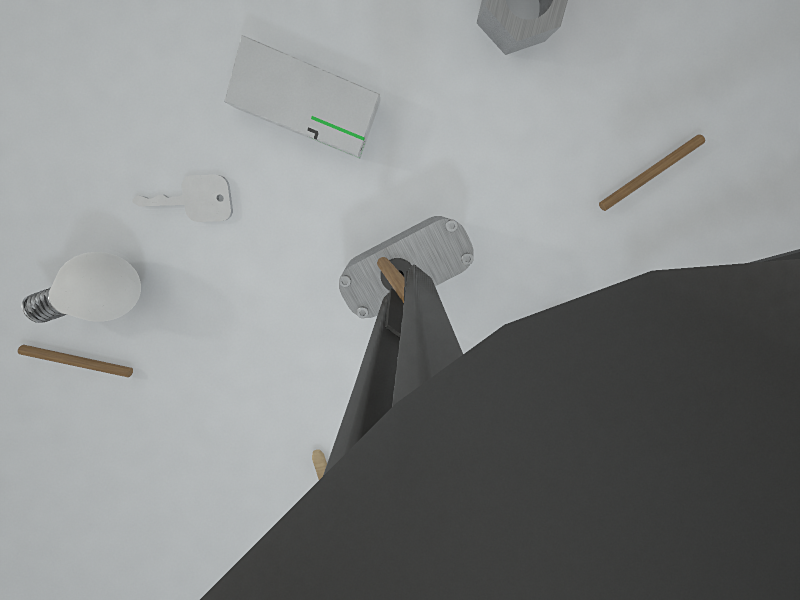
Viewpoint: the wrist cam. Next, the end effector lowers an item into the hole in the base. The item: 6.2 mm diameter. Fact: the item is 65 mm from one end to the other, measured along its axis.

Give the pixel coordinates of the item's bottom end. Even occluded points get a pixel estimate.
(383, 262)
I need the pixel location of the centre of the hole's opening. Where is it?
(397, 276)
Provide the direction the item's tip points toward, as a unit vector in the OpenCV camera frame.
[-0.19, -0.28, 0.94]
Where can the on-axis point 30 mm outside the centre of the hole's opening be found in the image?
(399, 288)
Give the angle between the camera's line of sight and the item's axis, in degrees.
14.1
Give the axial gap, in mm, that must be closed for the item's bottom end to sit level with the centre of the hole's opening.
Unclear when looking along the axis: about 0 to 21 mm. A side view would settle it.
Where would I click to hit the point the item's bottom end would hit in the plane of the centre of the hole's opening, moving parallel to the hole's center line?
(383, 262)
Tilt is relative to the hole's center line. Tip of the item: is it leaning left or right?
Left.
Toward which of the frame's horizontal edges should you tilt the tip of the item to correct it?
Toward the bottom edge
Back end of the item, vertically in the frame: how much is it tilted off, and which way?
2.1°, down
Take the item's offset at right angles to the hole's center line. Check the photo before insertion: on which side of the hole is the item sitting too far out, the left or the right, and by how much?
The left, 7 mm
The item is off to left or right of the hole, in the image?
Left
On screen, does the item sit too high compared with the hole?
Yes
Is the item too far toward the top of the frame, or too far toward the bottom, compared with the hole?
Too far toward the top
